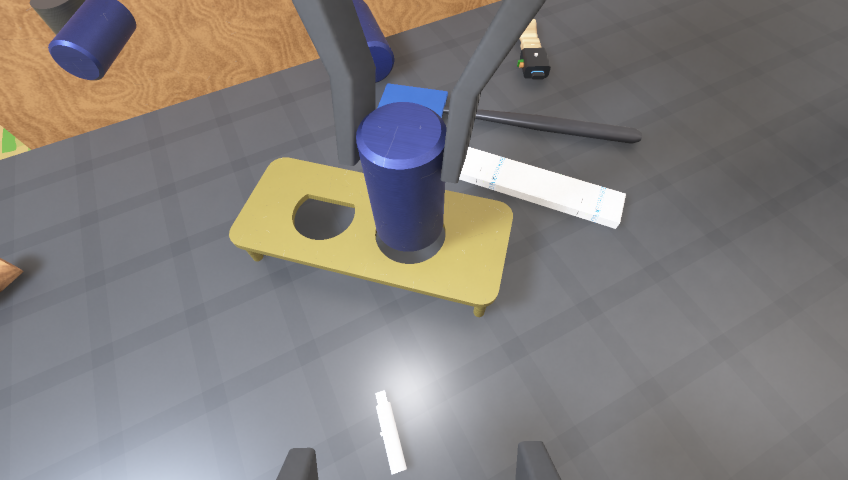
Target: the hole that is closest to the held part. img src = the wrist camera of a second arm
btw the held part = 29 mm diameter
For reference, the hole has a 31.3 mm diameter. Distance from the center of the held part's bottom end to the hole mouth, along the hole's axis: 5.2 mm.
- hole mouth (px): [410, 232]
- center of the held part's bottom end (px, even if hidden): [409, 224]
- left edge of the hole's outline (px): [375, 235]
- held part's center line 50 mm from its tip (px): [402, 142]
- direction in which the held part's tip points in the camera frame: [0.02, 0.50, 0.86]
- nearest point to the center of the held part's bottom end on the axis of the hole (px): [409, 226]
